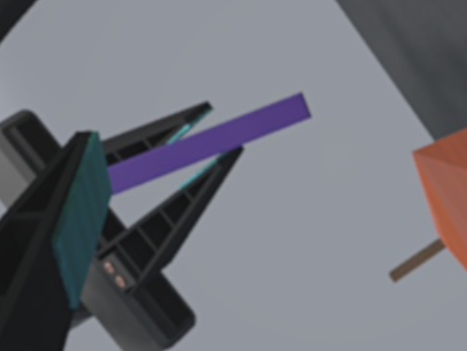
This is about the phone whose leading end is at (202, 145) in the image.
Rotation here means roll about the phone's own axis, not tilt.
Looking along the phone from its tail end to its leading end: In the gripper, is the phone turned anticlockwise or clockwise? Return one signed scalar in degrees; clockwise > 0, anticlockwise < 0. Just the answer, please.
-16
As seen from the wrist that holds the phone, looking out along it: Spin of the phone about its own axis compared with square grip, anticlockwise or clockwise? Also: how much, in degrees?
16° anticlockwise
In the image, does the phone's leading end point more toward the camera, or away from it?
toward
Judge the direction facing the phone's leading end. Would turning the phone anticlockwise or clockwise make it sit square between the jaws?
anticlockwise
